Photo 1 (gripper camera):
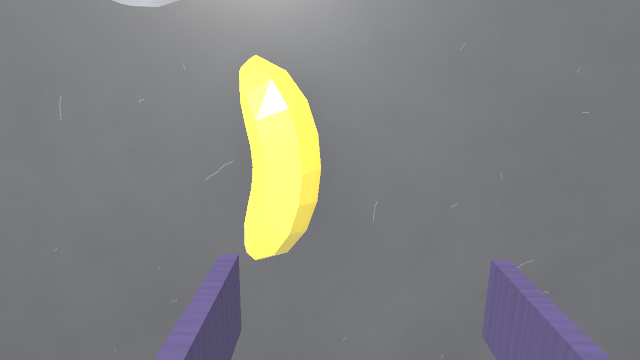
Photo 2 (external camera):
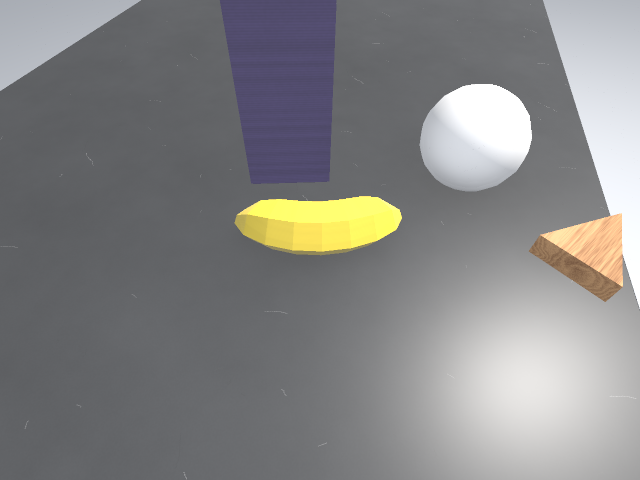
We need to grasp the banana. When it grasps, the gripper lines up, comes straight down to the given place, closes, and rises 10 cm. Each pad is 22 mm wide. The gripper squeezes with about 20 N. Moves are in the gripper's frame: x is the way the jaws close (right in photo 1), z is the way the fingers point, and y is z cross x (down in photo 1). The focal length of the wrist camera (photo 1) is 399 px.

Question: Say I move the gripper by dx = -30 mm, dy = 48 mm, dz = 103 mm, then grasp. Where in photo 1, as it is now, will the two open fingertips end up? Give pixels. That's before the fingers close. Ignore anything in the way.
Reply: (228, 273) and (345, 276)

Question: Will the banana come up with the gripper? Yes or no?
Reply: No

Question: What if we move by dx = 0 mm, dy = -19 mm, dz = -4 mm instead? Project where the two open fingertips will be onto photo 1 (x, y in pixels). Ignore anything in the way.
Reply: (234, 230) and (500, 235)

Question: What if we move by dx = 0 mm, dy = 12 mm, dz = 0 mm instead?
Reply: (242, 329) and (479, 335)

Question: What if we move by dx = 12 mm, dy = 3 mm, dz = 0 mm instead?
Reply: (286, 302) and (529, 308)
